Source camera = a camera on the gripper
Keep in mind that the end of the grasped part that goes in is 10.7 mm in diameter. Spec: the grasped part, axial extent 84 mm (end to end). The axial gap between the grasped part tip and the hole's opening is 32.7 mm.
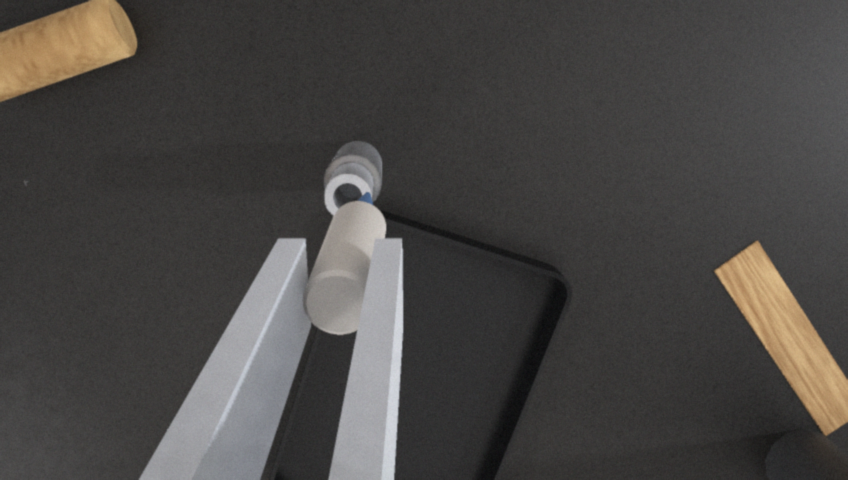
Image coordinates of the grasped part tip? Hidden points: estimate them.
(367, 195)

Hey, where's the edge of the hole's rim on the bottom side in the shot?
(348, 212)

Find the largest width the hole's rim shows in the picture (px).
30 px

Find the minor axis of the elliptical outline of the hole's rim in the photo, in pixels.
29 px

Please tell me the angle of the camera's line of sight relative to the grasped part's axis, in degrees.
17°

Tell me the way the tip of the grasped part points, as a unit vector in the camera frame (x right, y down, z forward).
[0.00, -0.36, 0.93]

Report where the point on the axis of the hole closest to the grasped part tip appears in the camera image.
(342, 214)

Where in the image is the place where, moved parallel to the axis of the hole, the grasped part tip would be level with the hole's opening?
(369, 180)

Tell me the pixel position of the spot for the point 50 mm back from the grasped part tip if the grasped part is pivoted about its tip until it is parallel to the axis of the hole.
(362, 227)

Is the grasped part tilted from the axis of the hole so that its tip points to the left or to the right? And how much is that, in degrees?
Right, 3°

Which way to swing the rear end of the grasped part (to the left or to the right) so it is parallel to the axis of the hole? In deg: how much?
Right, 3°

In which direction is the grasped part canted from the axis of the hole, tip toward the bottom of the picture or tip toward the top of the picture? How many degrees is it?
Up, 7°

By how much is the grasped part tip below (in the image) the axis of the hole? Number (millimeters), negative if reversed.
-6.5
